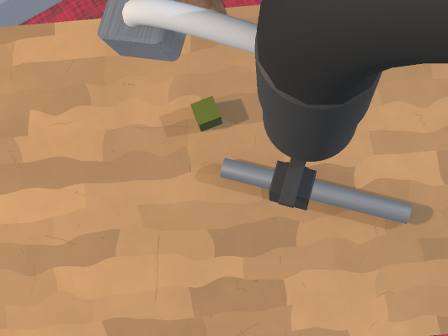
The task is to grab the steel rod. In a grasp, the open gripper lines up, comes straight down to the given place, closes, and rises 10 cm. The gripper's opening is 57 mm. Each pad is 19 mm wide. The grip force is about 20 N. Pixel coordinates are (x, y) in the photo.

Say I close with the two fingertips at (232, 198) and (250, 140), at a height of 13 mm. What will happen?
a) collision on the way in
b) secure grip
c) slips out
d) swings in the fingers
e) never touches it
c
